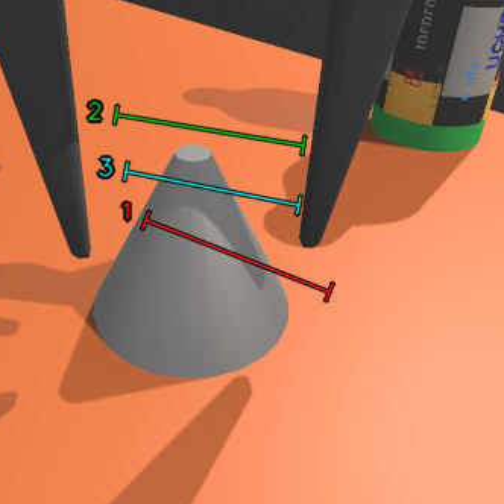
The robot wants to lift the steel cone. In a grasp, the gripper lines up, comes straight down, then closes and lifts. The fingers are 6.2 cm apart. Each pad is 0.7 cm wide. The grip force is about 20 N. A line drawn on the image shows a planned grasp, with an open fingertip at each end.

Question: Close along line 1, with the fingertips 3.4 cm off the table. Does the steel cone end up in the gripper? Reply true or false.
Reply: false
